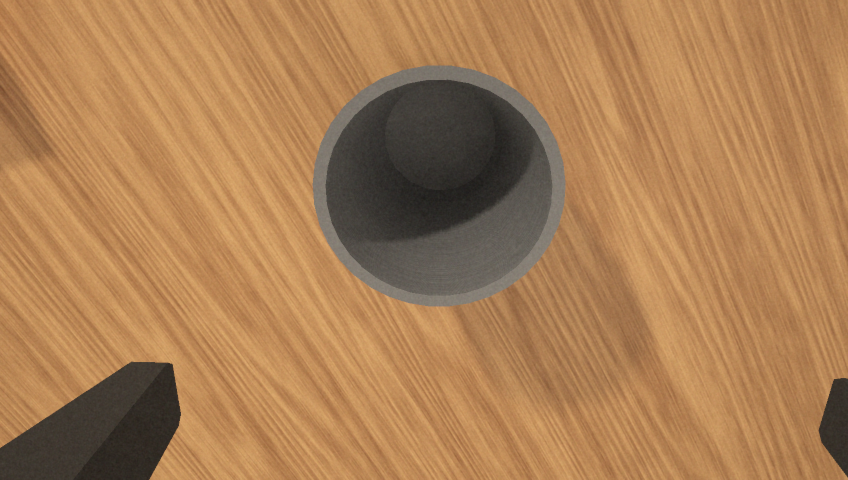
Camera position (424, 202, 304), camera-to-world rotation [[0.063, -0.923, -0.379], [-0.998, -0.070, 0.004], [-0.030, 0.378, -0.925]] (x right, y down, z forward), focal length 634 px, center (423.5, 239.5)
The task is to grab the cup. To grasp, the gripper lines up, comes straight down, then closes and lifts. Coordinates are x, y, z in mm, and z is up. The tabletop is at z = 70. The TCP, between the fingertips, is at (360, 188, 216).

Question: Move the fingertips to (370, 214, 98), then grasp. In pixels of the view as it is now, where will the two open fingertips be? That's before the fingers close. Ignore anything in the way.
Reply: (236, 151) and (559, 156)

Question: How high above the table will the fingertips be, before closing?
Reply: 28 mm

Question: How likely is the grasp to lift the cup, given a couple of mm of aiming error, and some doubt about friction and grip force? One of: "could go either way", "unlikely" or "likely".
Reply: likely

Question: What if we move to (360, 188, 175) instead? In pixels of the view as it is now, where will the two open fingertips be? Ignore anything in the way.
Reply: (247, 282) and (723, 291)
